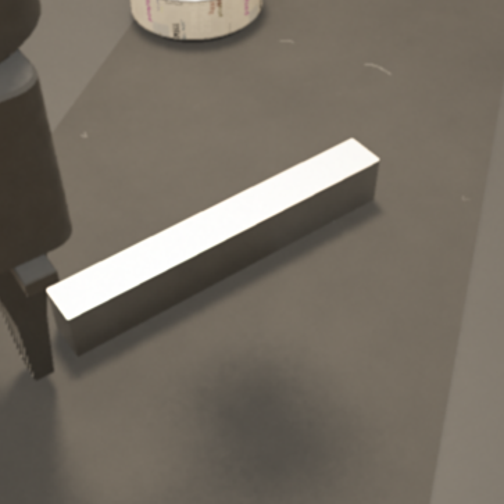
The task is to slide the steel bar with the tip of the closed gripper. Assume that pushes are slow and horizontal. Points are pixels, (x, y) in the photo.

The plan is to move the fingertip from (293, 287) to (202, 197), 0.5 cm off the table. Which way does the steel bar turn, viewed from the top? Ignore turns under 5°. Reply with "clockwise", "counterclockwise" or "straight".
counterclockwise
